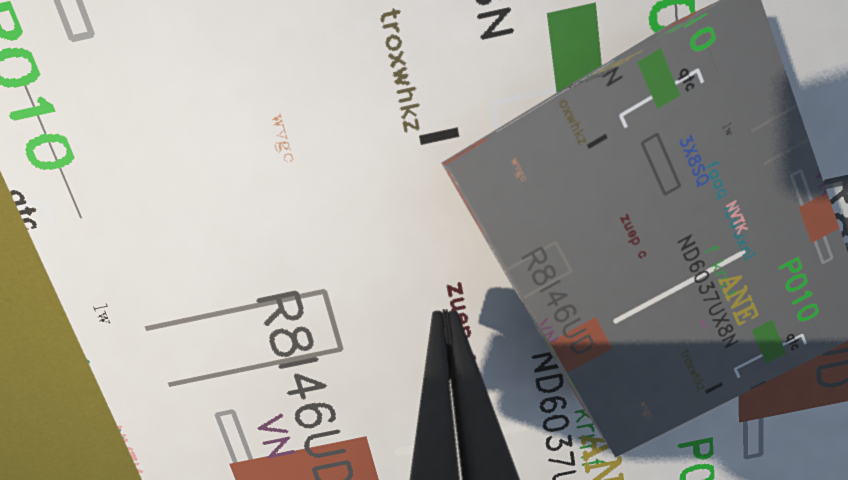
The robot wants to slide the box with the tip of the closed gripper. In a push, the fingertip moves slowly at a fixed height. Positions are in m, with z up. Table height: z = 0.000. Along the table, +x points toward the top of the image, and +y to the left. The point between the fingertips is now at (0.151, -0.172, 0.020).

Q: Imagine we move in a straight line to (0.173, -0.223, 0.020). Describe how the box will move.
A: It slides along with almost no turn.

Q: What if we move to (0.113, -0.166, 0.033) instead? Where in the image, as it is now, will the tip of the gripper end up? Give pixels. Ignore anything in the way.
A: (424, 458)

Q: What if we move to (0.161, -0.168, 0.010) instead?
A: (428, 288)
